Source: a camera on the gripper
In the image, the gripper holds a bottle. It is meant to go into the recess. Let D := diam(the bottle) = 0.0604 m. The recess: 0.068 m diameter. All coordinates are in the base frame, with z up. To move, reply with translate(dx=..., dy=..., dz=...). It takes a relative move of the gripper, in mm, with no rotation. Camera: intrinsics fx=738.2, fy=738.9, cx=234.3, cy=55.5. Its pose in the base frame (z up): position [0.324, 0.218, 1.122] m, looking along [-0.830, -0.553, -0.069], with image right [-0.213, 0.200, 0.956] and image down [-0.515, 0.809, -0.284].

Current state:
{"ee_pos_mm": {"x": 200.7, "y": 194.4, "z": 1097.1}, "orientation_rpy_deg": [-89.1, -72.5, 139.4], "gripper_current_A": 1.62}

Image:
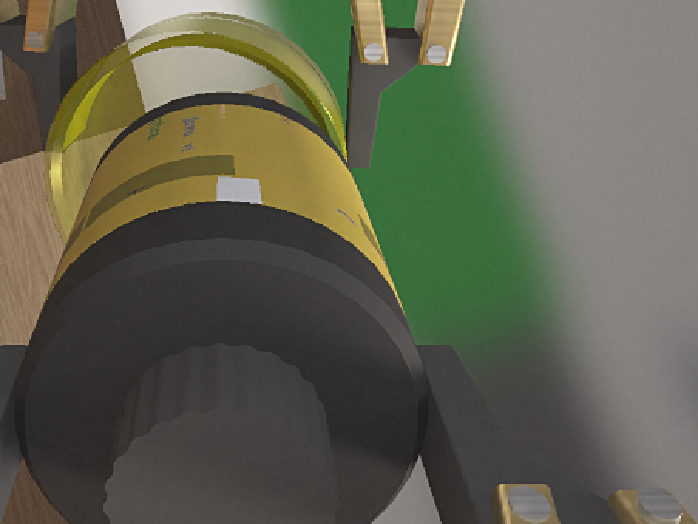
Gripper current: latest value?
1.62 A

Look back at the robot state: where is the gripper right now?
{"x": 200.7, "y": 194.4, "z": 1097.1}
